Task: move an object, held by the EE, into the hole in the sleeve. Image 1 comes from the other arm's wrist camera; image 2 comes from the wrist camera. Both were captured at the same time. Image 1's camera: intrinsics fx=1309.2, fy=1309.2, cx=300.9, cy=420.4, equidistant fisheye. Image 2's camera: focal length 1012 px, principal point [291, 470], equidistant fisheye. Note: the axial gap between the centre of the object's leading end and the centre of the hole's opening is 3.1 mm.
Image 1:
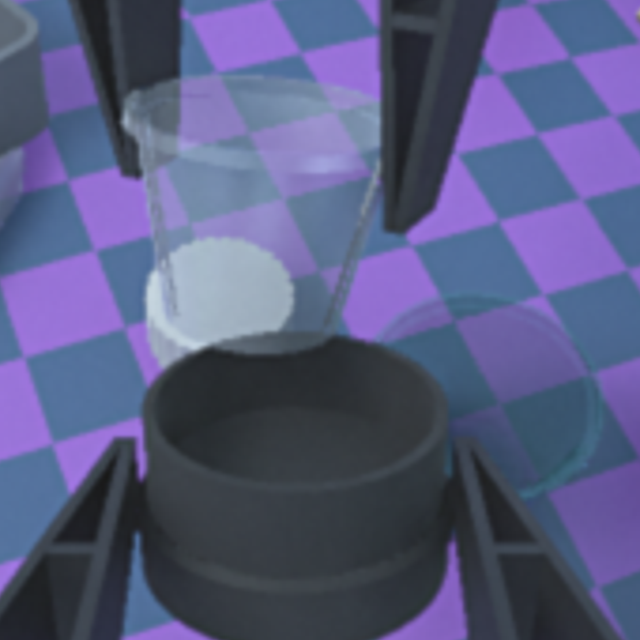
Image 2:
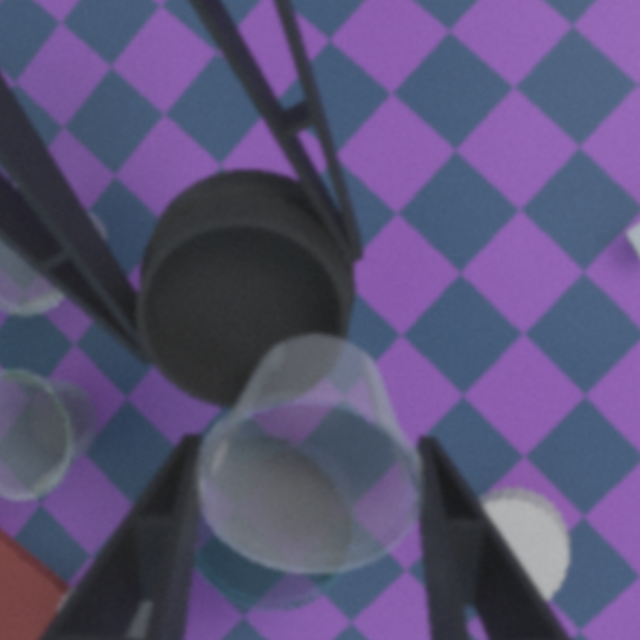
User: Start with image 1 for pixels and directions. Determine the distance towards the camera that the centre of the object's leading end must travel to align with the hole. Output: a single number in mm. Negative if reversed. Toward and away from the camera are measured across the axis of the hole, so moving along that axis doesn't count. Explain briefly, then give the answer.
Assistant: Image 1: leading end at [252, 314], hole at [295, 403]
Image 2: leading end at [318, 390], hole at [242, 318]
Let g be the gap along the axis, d the offset away from image 1's camera, and s the offset to the right in image 1
s ≈ -5.4 mm
In image 1 it looks 11.6 mm out along the axis: 0.86 g + 0.52 d + 0.01 s = 11.6
In image 2 it looks 15.1 mm across the axis (right is positive): 0.63 d - 0.78 s = 15.1
Solving: g = 3.1 mm, d = 17.3 mm
Answer: 17.3

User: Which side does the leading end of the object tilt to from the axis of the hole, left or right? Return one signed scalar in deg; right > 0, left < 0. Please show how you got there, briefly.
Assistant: Leading end at [252, 314]
20 mm back along its center line: [263, 171]
If it were straight, that would be at [249, 173]
The difference has a component of 13.9 px right
At about 7.96 px/mm, that's 13.9 / 7.96 = 1.7 mm
Its back end leans asin(1.7 / 20) = 5° that way, so its leading end points left
Answer: -5
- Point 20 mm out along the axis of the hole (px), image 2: [234, 374]
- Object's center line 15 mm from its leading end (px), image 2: [313, 441]
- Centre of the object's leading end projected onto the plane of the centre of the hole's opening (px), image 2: [318, 381]
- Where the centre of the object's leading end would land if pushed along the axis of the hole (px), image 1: [252, 335]

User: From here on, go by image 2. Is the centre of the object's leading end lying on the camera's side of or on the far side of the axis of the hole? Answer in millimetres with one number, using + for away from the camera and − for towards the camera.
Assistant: 11.6

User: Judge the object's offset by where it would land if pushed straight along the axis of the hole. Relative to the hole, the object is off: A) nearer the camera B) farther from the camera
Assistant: B
